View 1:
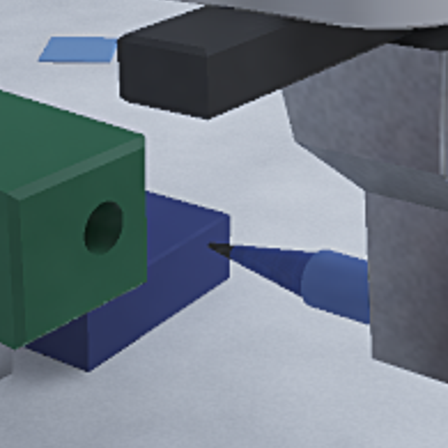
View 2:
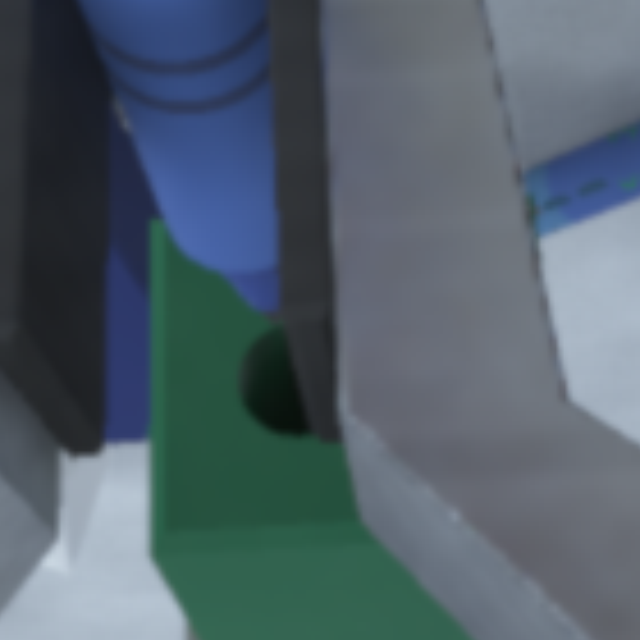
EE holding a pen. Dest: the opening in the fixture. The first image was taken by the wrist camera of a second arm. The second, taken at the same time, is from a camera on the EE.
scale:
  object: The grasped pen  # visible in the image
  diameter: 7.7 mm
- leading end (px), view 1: [209, 245]
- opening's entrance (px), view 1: [104, 228]
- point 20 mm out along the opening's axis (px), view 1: [210, 268]
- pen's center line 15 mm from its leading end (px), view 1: [300, 272]
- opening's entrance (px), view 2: [297, 378]
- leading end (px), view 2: [275, 317]
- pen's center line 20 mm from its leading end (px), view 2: [236, 180]
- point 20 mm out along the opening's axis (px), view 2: [270, 259]
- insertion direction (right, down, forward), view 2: [0.09, 0.52, 0.85]
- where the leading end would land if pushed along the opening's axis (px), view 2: [302, 429]
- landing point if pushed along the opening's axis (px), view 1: [102, 206]

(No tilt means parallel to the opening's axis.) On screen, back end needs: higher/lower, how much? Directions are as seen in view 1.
Lower, 3°

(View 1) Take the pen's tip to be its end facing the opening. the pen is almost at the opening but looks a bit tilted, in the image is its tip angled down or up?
its tip is angled down.

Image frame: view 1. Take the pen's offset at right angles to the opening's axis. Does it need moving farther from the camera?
Yes.

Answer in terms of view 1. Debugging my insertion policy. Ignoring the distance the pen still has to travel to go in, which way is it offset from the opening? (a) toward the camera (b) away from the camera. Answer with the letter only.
a
